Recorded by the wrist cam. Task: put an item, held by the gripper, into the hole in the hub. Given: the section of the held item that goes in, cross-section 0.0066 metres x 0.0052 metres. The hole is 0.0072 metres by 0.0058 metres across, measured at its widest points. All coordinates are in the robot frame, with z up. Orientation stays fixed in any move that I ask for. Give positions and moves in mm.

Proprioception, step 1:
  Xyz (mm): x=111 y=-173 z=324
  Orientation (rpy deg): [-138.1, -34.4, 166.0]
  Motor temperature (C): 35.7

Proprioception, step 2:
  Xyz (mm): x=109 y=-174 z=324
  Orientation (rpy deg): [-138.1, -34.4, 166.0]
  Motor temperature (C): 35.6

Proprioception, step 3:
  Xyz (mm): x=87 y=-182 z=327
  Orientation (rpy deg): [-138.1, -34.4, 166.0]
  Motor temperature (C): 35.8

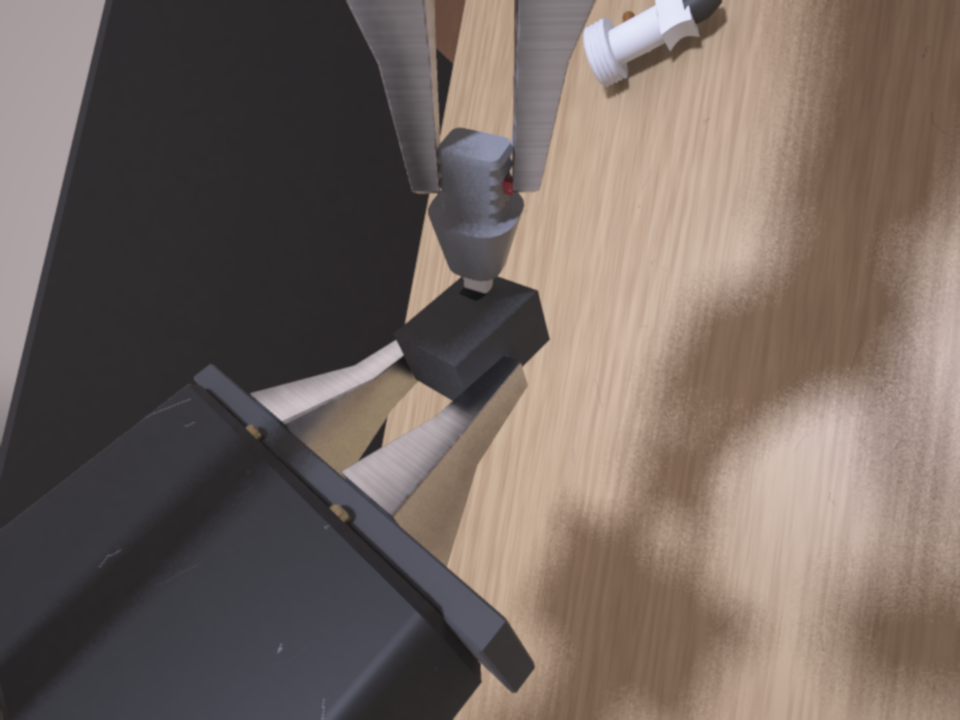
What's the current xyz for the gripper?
x=87 y=-182 z=327
